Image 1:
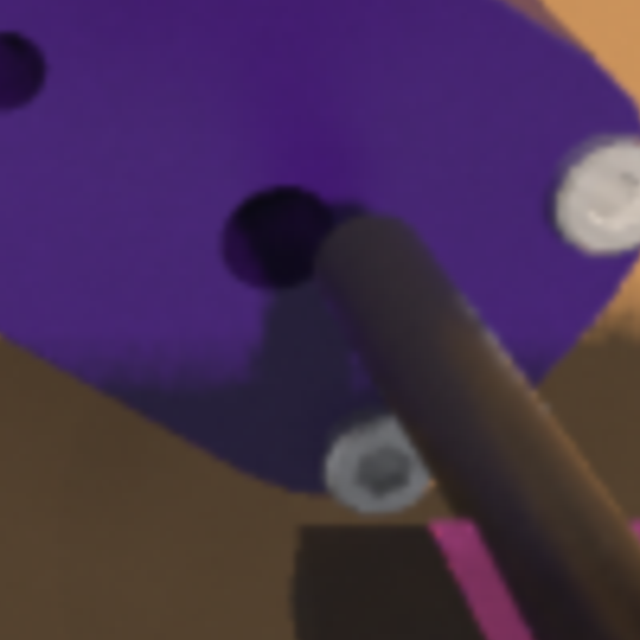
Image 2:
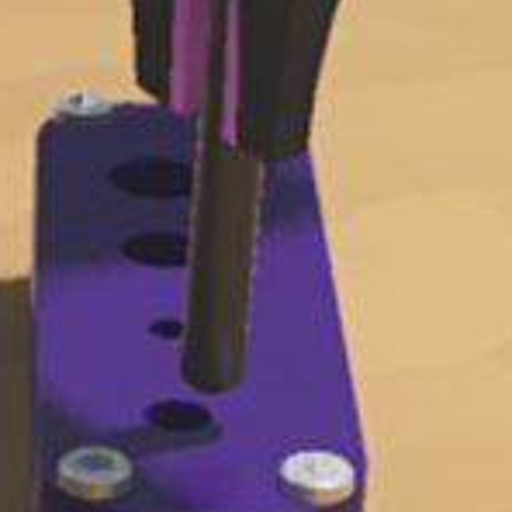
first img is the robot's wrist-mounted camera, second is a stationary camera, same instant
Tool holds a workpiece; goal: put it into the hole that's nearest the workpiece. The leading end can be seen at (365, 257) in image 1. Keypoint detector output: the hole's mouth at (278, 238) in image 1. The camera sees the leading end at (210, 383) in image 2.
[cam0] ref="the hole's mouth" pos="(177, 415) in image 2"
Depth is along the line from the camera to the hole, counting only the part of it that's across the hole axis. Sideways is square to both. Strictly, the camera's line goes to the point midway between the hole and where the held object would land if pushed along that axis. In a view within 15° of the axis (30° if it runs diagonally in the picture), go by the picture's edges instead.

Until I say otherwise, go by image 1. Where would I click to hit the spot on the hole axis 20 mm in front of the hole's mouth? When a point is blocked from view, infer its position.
(365, 410)

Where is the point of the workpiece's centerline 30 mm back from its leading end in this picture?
(556, 547)

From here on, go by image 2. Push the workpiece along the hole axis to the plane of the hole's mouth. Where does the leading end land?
(208, 428)

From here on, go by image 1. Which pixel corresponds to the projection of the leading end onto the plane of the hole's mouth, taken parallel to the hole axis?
(344, 221)

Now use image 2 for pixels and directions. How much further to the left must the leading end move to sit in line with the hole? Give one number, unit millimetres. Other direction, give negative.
+3
